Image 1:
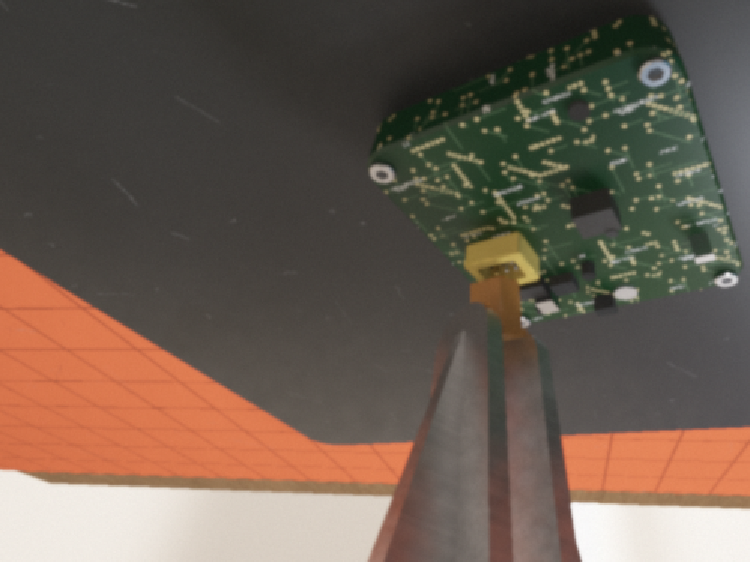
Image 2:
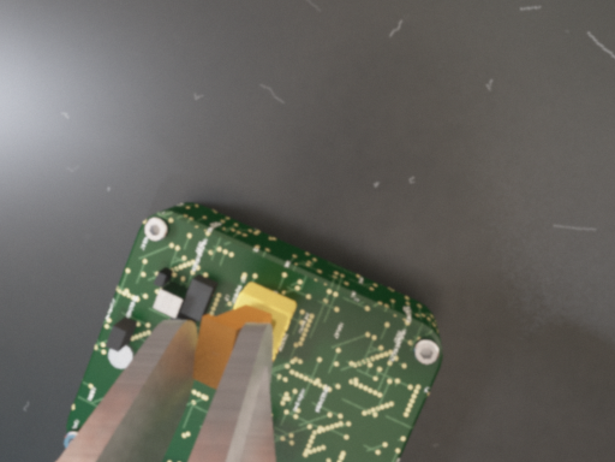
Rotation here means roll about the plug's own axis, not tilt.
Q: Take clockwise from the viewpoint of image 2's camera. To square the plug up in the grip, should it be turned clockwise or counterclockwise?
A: Counterclockwise
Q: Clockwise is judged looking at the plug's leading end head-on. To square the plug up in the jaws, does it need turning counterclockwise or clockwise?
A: Clockwise
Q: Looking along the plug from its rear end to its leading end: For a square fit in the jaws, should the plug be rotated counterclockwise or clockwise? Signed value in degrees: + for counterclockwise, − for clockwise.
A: 8.9
